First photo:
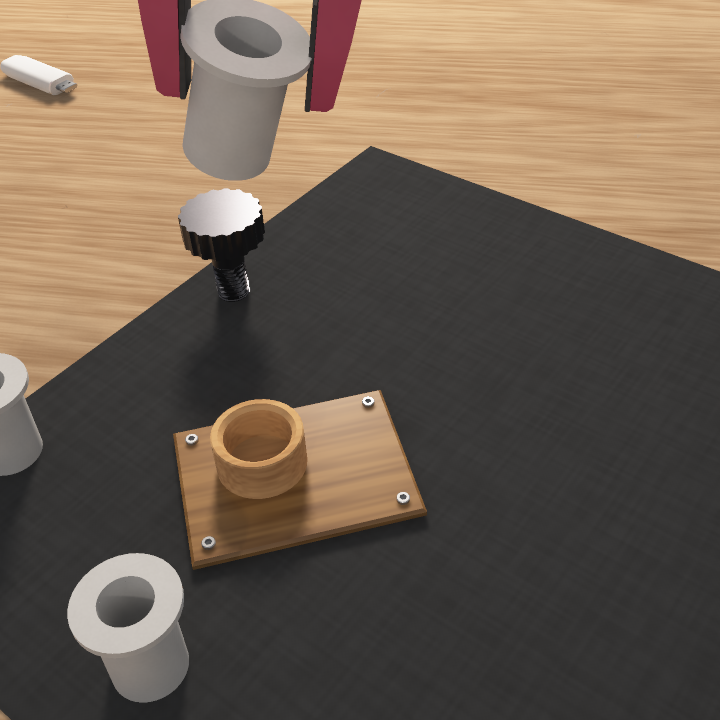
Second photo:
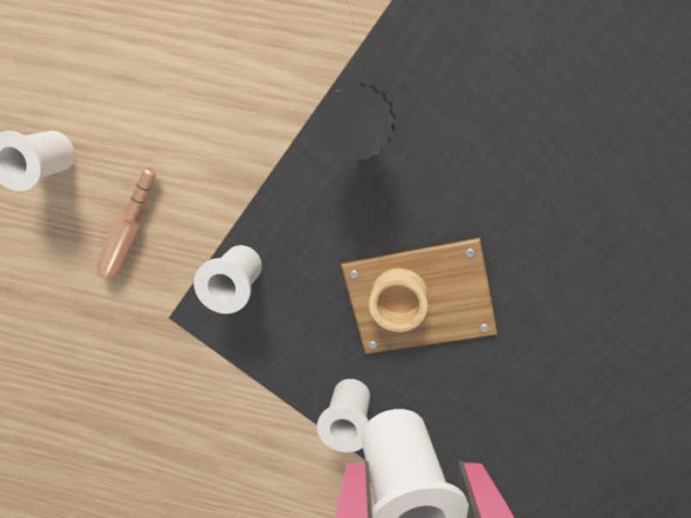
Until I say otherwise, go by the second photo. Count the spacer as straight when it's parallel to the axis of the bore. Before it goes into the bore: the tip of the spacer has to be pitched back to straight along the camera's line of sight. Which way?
Away from the lens

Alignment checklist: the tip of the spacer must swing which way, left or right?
right

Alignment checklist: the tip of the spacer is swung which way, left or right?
left

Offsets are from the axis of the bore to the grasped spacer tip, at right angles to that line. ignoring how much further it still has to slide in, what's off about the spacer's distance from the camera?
it's too close

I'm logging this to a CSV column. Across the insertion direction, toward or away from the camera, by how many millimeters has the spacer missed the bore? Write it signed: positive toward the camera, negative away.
2

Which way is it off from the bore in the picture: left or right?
Right

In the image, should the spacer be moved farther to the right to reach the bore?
No

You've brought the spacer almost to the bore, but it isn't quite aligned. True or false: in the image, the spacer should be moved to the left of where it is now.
True
